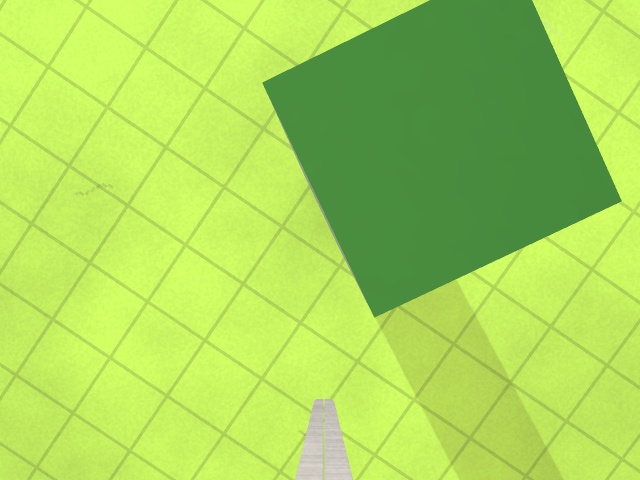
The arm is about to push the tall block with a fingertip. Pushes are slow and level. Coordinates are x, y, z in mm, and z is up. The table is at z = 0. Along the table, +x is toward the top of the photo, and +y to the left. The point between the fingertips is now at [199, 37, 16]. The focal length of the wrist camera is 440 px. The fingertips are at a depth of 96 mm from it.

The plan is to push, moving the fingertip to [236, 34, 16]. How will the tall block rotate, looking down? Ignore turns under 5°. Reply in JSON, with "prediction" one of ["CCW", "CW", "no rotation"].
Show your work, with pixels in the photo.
The push goes from [324, 407] to [339, 239].
In the photo, it goes mostly up.
The center of mass is at [379, 182]. Projected to the push's height, it's at [366, 191].
The push's line passes left of the center of mass.
Pushing up, left of the center of mass, turns it clockwise.
Answer: {"prediction": "CW"}
